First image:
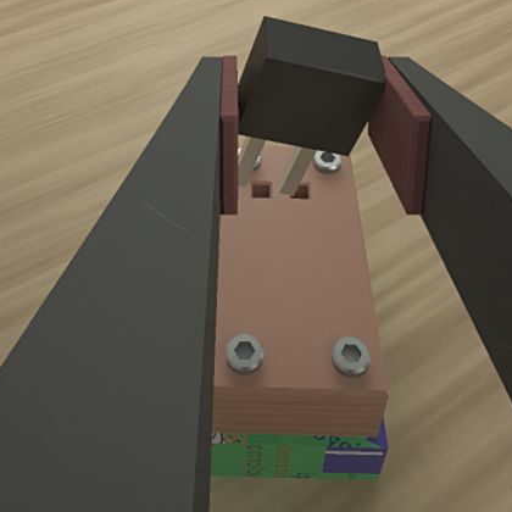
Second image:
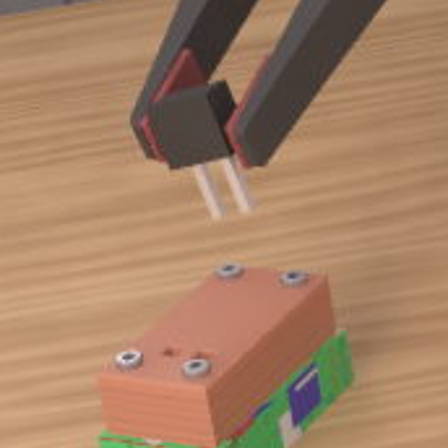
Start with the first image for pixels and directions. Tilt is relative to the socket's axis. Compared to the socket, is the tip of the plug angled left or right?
Left.

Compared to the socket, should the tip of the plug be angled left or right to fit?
Right.

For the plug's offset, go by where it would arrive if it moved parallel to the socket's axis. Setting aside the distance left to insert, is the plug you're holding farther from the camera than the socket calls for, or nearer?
Nearer

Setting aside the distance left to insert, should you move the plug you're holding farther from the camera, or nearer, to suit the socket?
Farther

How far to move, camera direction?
21 mm away from the camera.

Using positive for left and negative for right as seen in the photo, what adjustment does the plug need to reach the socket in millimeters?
-3 mm
